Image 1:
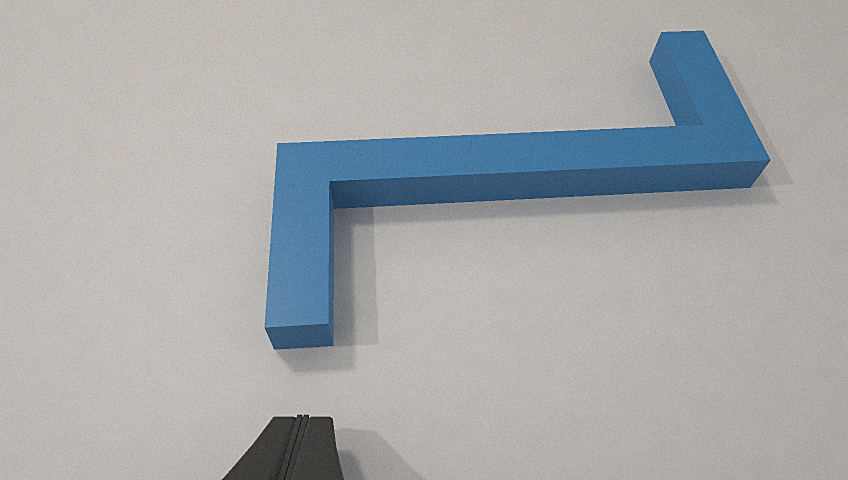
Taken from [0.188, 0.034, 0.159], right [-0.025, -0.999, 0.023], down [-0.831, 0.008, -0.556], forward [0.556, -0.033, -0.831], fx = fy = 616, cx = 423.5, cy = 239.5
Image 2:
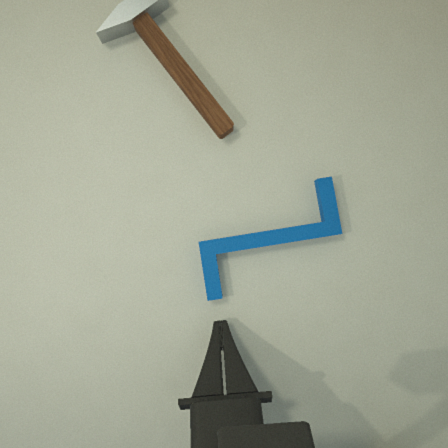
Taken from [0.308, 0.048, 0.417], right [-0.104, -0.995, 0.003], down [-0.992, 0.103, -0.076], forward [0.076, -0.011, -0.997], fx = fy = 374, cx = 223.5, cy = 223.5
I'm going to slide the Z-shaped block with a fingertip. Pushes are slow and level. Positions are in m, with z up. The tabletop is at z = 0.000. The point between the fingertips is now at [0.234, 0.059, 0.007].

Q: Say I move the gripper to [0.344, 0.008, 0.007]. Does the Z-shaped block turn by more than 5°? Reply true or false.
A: true

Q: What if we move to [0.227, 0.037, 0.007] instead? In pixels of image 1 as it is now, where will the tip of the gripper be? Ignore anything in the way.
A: [394, 457]

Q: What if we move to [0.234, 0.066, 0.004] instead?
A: [276, 434]

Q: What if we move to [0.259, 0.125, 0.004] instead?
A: [64, 347]
